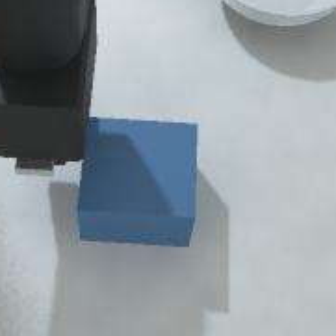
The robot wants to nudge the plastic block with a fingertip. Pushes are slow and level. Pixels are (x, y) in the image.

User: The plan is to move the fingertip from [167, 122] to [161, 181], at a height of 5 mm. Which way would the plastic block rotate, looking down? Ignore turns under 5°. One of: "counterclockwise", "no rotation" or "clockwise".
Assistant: clockwise
